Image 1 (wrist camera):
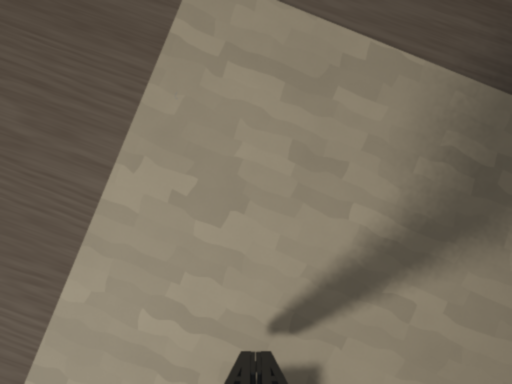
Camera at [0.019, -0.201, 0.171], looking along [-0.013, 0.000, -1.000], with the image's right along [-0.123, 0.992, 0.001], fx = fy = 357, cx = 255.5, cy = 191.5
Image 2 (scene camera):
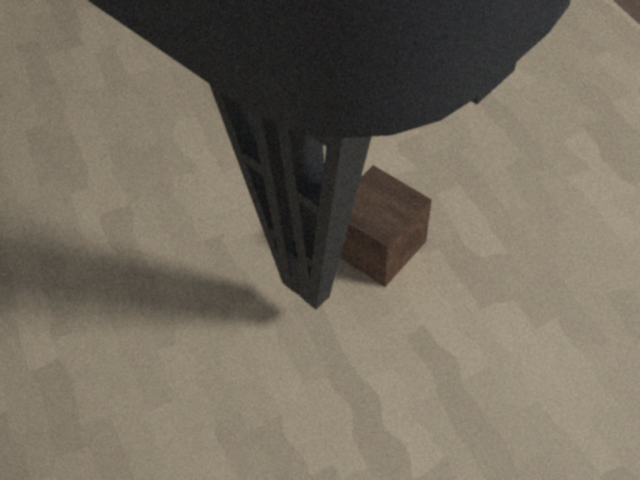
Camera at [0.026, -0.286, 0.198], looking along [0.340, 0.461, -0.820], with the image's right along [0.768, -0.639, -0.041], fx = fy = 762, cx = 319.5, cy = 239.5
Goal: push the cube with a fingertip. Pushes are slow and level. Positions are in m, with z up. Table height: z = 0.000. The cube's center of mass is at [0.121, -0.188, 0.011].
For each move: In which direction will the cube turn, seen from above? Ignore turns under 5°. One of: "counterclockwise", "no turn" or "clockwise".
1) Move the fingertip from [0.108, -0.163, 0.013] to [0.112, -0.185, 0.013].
counterclockwise
